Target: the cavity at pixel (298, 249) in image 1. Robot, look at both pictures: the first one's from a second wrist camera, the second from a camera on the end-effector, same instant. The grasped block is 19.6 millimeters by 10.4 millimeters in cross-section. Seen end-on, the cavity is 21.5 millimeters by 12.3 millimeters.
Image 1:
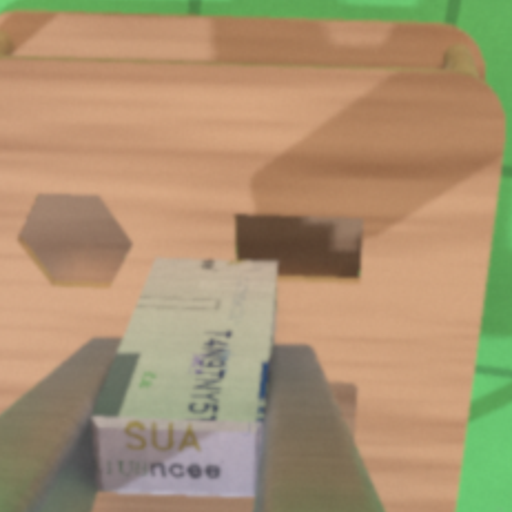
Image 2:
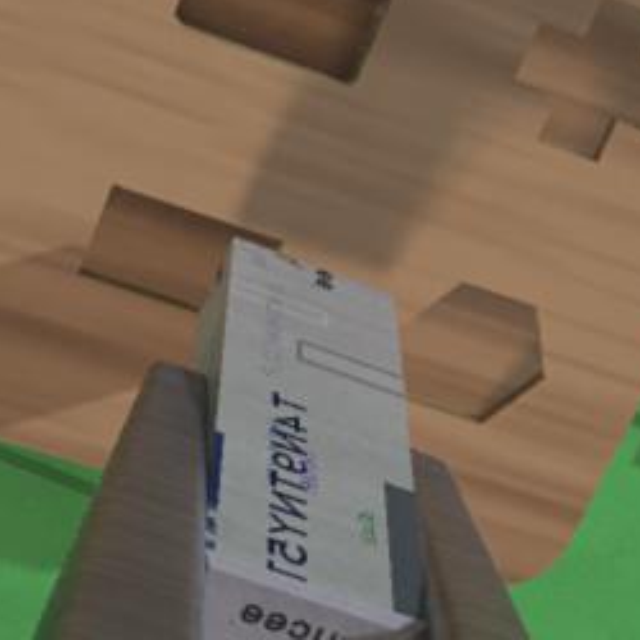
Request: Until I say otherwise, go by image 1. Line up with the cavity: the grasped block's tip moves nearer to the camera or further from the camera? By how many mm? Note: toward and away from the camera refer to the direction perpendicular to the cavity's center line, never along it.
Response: Nearer, 5.6 mm

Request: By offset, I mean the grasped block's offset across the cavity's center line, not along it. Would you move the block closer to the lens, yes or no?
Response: Yes

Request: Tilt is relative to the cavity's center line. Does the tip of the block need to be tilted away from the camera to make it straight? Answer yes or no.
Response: no

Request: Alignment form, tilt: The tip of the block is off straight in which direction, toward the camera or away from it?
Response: The tip is off straight by 6° away from the camera.

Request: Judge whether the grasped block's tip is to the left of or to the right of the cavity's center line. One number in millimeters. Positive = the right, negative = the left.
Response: -12.1

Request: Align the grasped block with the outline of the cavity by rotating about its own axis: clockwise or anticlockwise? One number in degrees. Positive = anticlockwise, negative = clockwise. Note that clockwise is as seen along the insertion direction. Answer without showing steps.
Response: 1

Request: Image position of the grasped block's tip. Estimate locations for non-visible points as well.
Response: (217, 287)

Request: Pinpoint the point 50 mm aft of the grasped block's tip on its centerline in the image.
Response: (179, 451)

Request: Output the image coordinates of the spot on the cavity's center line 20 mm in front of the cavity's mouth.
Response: (292, 308)

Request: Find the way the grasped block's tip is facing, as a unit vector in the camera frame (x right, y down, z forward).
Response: [0.00, -0.47, 0.88]

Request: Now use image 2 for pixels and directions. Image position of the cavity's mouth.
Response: (181, 257)

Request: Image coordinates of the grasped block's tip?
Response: (296, 298)

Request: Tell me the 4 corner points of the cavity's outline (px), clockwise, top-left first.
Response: (112, 183), (284, 241), (246, 329), (77, 274)

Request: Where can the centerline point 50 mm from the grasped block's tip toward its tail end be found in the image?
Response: (292, 620)

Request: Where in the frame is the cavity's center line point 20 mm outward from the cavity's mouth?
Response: (178, 340)

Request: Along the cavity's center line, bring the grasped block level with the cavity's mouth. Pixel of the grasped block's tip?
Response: (292, 267)

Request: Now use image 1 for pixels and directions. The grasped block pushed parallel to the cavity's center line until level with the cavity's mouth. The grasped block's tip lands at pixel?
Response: (223, 264)
